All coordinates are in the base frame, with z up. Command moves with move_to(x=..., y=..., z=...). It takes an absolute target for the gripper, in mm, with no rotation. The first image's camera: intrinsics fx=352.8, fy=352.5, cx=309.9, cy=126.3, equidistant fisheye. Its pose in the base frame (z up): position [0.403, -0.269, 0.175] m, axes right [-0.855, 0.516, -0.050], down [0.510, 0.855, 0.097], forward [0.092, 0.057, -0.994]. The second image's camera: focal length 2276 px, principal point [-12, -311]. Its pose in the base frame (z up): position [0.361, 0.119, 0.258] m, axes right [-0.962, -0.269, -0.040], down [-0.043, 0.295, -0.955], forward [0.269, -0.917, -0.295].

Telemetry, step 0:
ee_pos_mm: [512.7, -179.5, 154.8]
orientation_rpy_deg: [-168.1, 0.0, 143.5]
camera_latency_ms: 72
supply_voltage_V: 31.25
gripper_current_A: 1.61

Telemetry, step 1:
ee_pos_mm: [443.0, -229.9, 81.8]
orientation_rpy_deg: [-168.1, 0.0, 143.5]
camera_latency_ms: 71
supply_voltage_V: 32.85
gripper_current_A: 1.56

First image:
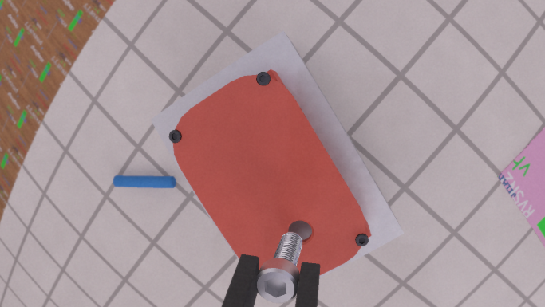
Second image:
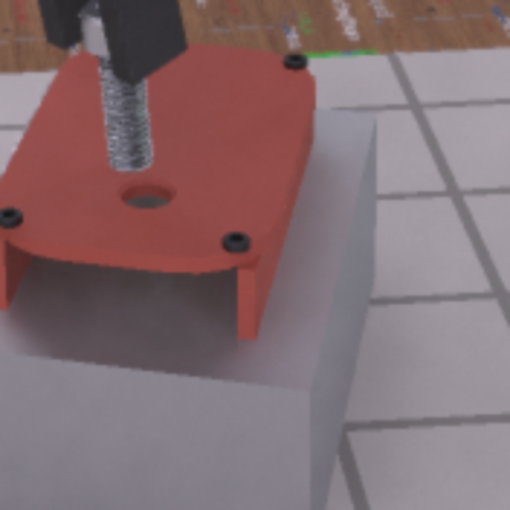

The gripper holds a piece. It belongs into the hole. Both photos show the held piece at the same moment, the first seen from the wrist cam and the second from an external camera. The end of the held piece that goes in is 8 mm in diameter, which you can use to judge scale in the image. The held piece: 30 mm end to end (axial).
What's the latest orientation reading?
[-168.1, 0.0, 143.5]
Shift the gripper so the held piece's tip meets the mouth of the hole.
move_to(x=440.2, y=-229.7, z=76.2)
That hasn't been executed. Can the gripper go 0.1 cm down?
move_to(x=443.0, y=-229.9, z=80.8)
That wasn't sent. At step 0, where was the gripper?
[512.7, -179.5, 154.8]
